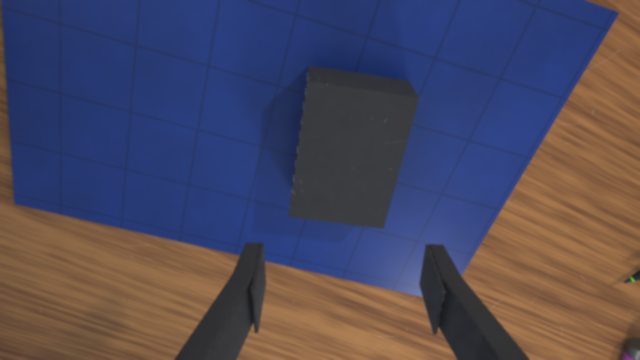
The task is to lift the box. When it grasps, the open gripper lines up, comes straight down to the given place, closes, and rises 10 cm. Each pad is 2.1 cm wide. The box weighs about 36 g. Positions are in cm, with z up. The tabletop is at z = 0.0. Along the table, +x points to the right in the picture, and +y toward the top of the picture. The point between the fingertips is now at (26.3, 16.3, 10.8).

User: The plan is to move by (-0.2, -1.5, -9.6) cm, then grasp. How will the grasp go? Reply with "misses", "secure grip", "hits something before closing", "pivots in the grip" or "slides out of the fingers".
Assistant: hits something before closing

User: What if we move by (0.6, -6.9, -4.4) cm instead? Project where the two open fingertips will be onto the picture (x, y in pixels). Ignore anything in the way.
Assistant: (291, 305) and (402, 306)

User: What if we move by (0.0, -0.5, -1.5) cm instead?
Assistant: (269, 249) and (413, 250)

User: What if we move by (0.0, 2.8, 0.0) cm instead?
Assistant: (260, 203) and (431, 205)

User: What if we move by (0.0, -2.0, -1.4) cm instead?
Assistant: (271, 277) and (410, 279)
